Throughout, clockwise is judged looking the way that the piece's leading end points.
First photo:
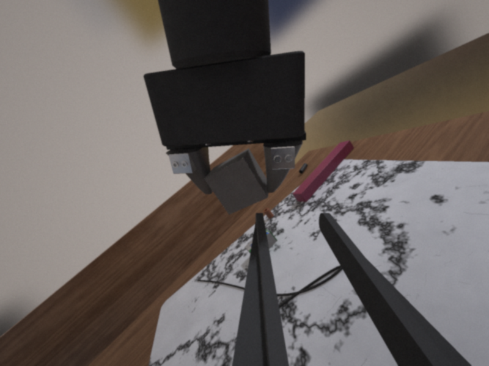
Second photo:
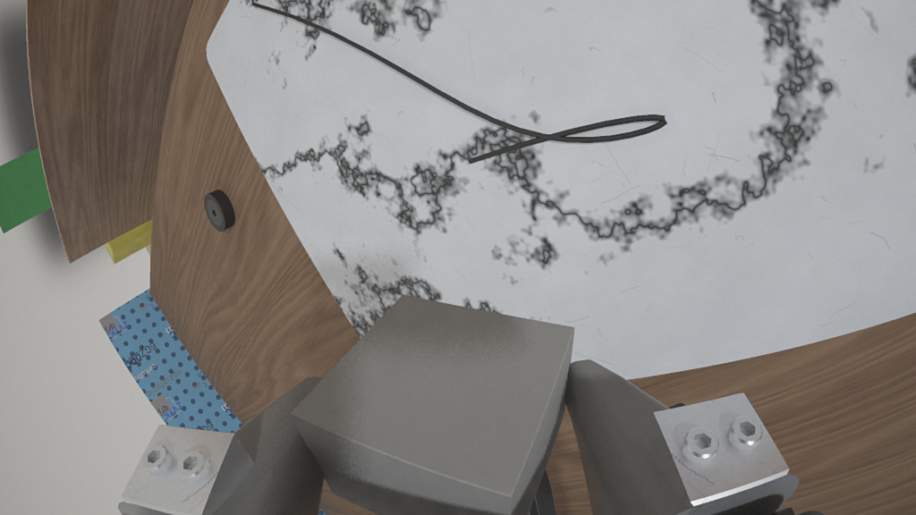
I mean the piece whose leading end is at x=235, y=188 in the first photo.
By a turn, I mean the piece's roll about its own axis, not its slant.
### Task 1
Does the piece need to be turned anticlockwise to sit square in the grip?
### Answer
Yes
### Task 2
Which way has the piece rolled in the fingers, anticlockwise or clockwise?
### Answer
Clockwise
